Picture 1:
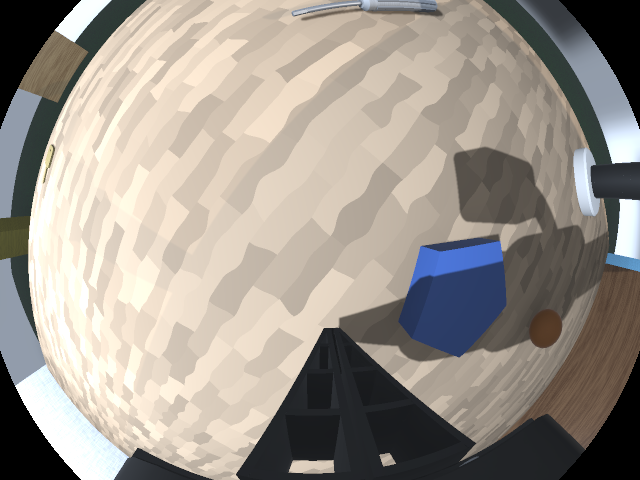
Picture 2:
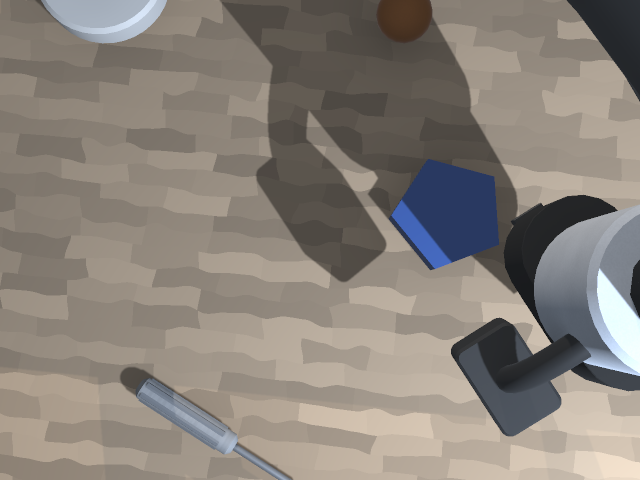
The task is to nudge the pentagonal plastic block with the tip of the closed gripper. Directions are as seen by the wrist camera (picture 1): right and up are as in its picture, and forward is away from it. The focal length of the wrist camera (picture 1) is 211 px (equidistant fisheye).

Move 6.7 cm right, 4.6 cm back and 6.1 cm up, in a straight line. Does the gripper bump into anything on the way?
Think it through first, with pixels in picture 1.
Path of the gripper's tip: (331, 339) to (514, 214)
Height above the table: 1.0 cm to 5.1 cm
Nothing is in the way.
Answer: No.

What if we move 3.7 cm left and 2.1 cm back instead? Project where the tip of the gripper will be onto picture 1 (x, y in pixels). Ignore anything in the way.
(249, 356)
